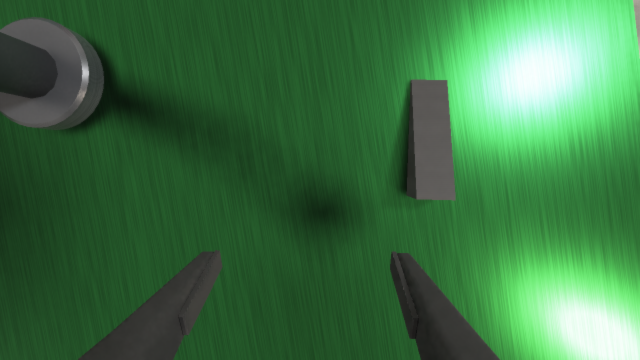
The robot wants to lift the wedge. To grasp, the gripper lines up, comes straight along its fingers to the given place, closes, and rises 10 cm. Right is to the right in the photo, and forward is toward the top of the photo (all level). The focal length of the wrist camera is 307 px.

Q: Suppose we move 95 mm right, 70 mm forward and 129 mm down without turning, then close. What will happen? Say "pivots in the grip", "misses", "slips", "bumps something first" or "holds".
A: holds

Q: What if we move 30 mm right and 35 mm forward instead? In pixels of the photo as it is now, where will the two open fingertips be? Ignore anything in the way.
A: [289, 179] and [462, 179]

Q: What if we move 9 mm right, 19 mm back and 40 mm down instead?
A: [263, 270] and [392, 271]

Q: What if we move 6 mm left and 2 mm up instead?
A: [206, 259] and [377, 261]

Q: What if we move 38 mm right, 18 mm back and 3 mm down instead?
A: [308, 296] and [475, 298]

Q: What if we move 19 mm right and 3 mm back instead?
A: [265, 265] and [435, 266]
